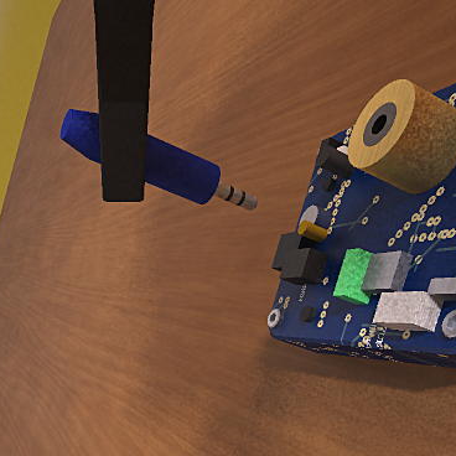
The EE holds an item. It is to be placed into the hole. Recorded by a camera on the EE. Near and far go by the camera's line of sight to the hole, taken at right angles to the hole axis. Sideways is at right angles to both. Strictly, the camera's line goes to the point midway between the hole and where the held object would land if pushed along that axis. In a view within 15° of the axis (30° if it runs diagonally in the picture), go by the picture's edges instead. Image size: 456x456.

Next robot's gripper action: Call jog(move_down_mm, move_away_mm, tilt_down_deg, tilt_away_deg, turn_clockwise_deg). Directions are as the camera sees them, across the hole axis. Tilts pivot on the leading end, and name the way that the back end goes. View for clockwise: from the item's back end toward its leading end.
jog(-25.0, -21.6, 1, 6, 0)
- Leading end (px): (254, 204)
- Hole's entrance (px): (379, 124)
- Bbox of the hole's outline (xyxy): [371, 114, 387, 134]
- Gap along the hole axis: 7 mm
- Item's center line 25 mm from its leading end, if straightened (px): (165, 167)
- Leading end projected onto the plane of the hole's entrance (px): (276, 213)
